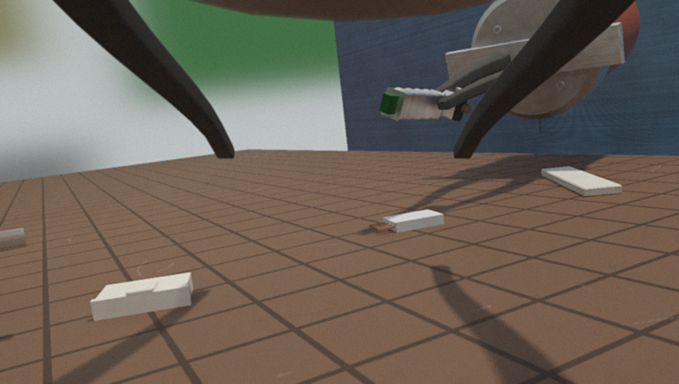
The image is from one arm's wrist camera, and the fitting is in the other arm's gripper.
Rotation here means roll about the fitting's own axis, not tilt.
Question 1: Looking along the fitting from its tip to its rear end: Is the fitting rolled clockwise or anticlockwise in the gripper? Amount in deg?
22° clockwise
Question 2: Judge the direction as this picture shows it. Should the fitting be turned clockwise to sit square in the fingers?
no
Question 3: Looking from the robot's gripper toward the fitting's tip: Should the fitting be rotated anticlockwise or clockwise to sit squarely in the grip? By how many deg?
22° clockwise
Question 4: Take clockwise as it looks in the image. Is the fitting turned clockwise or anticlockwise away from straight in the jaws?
clockwise
